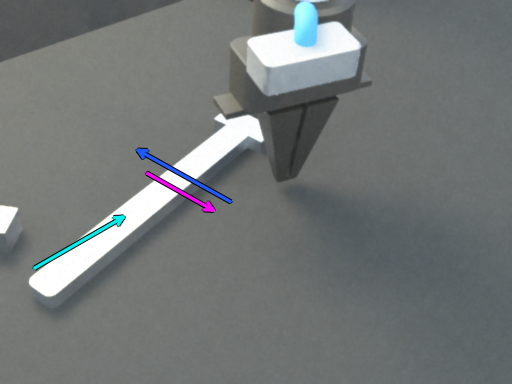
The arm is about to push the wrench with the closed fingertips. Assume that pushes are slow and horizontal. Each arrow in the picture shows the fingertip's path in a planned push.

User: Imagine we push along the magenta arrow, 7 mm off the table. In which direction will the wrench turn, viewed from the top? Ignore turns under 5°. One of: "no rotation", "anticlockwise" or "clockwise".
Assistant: anticlockwise
